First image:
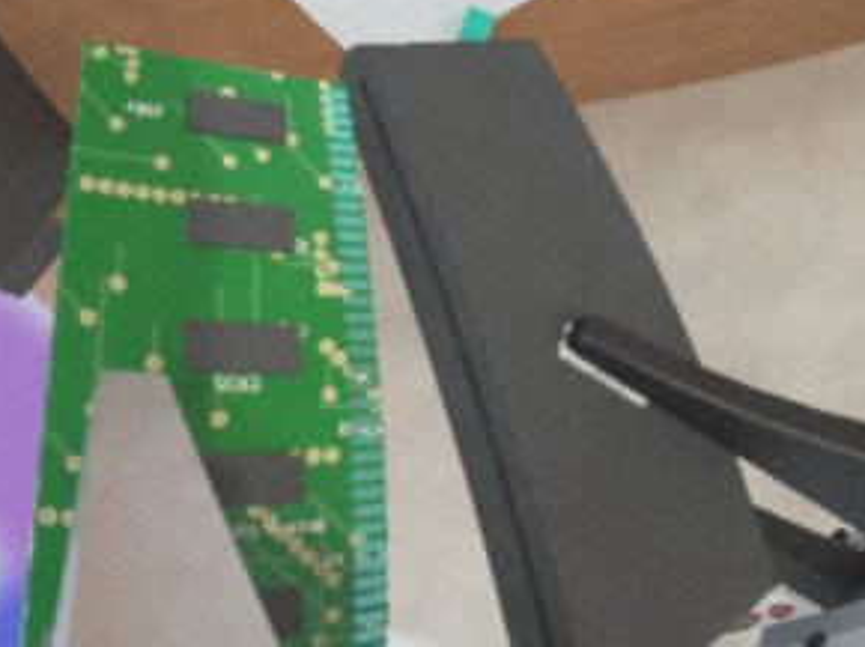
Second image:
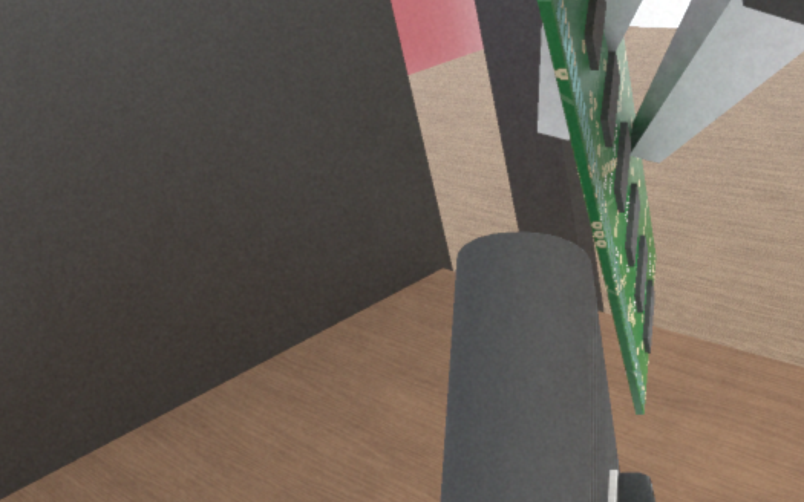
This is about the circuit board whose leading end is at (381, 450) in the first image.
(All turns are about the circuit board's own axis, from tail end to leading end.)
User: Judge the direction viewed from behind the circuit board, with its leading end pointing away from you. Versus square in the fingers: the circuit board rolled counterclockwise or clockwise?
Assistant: Clockwise

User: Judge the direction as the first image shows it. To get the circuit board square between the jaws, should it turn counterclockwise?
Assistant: Yes

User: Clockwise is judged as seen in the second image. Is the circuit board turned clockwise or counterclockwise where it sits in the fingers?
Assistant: Counterclockwise

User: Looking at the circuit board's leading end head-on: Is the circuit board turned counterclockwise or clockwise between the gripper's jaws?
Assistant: Counterclockwise

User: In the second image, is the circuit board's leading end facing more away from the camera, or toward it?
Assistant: Toward
